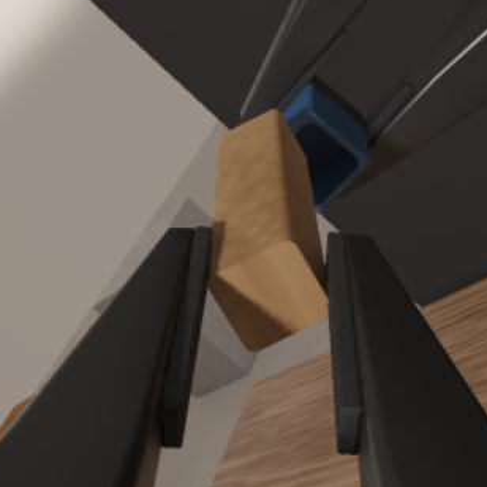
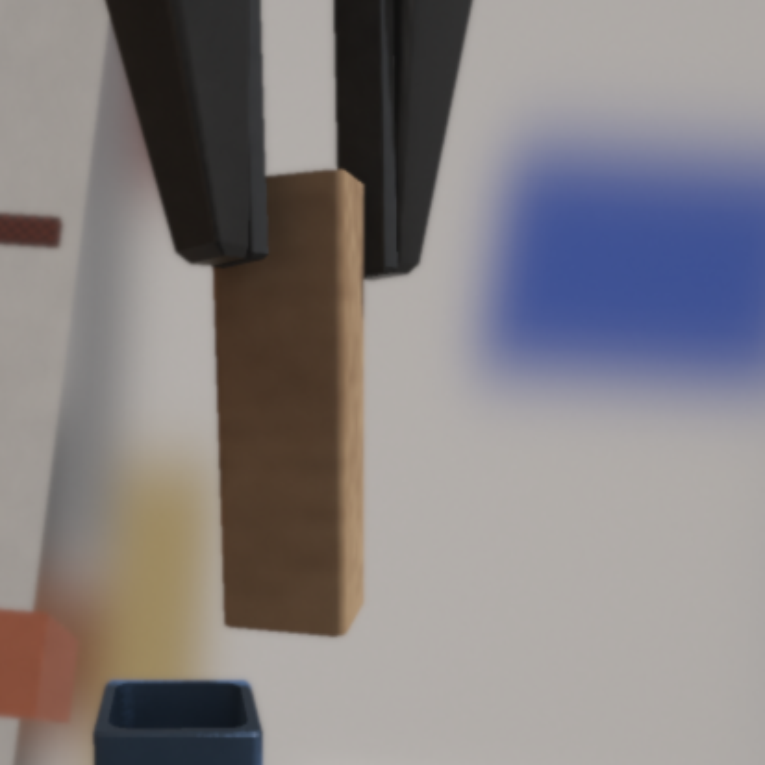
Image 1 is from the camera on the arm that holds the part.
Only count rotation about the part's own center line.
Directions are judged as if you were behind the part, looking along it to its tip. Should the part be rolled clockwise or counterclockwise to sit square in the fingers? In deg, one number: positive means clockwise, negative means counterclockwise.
30
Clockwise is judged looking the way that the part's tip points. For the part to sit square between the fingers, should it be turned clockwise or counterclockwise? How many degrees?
30° clockwise
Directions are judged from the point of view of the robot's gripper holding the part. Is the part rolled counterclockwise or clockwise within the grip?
Counterclockwise
